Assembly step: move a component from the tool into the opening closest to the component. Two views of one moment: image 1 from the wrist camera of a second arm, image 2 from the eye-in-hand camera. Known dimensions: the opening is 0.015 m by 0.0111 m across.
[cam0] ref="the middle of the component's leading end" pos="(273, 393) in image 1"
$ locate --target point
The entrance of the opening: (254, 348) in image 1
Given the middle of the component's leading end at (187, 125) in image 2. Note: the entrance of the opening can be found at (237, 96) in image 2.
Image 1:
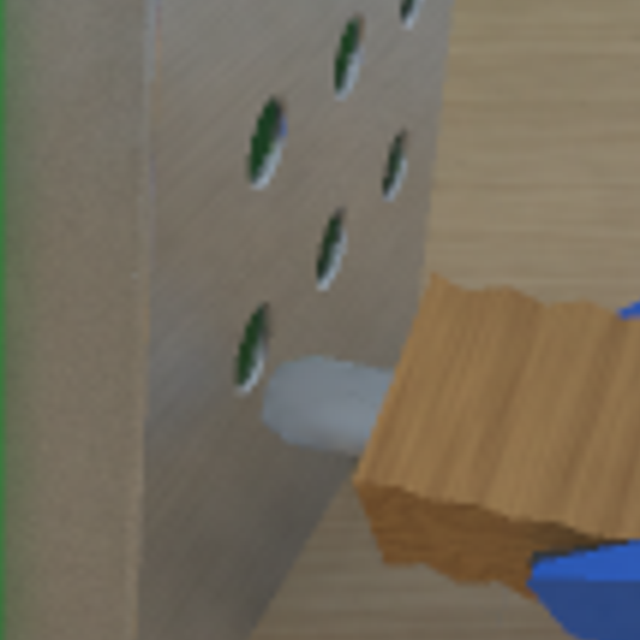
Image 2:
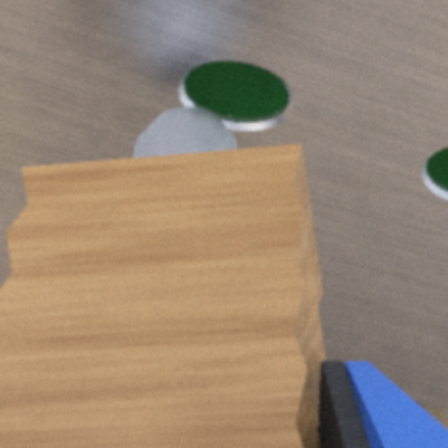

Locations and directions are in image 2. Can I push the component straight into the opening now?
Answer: No. Swing the component's rear end 3.6° right and 5.3° away from the camera, pivoting on its tip. Twist it 34.6° clockwise, as seen from its rear end. Move the component 6.7 mm right. Then push it straight in.
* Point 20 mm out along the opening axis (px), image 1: (394, 376)
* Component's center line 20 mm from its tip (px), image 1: (413, 422)
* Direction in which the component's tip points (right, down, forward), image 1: [-0.89, -0.20, 0.41]
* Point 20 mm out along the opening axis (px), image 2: (243, 212)
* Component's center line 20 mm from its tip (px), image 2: (177, 236)
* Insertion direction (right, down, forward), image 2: [-0.02, -0.67, 0.74]
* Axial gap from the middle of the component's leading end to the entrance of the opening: 5.0 mm
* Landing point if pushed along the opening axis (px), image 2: (187, 98)
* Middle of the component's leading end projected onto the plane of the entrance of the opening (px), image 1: (238, 386)
